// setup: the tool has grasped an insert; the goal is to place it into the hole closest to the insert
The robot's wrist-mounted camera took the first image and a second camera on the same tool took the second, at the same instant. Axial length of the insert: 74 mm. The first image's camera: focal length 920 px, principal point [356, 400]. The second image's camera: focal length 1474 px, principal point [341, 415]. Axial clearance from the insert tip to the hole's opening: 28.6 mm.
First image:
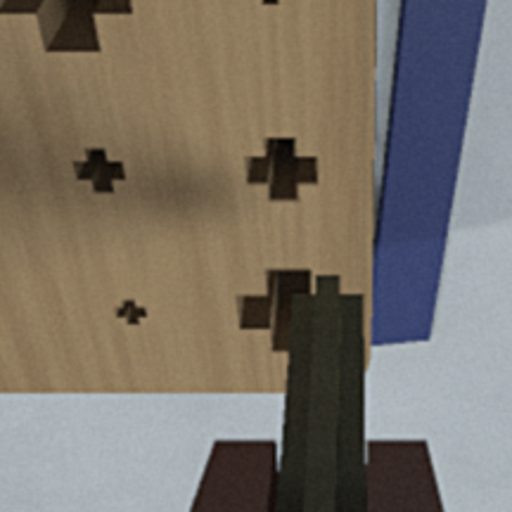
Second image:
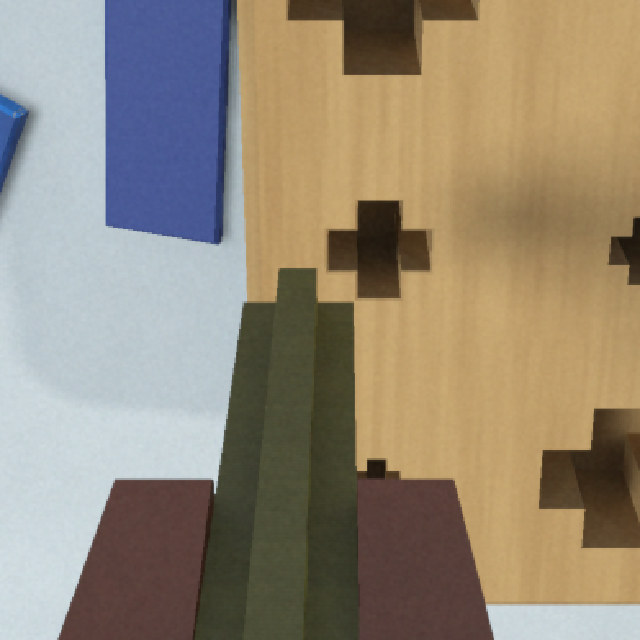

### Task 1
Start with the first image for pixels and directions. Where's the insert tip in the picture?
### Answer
[328, 303]

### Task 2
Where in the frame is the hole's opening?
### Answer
[281, 171]

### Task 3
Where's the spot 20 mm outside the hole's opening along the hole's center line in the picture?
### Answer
[273, 241]

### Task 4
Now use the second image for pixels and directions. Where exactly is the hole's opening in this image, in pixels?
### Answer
[379, 251]

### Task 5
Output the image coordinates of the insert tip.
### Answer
[298, 319]

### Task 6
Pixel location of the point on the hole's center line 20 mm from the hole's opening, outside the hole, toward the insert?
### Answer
[384, 325]

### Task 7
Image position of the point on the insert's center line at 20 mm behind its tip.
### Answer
[292, 421]

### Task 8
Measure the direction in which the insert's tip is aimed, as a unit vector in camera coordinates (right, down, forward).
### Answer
[0.00, -0.47, 0.88]

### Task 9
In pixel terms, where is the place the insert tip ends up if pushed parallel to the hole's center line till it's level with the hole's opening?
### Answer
[305, 211]

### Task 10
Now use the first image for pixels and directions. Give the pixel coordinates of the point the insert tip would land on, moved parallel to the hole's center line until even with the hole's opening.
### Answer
[332, 195]

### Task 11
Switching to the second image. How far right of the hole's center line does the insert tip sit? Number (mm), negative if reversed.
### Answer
-8.3

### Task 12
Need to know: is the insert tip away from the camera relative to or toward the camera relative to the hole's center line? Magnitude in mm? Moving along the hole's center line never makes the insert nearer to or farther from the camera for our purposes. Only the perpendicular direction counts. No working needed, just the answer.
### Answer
4.7 mm toward

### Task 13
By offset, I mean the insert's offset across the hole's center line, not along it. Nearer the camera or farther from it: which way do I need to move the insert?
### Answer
Farther from it.

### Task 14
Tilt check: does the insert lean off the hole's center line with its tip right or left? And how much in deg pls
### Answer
0 degrees

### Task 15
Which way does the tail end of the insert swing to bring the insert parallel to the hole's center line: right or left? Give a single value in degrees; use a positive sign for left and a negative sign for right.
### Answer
0

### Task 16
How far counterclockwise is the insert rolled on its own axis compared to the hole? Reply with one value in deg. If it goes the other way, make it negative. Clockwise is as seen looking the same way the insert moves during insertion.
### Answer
0

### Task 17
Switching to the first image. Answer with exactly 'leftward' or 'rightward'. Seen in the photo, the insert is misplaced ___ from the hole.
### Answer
rightward

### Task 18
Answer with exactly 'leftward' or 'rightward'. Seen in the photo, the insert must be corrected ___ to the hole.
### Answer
leftward
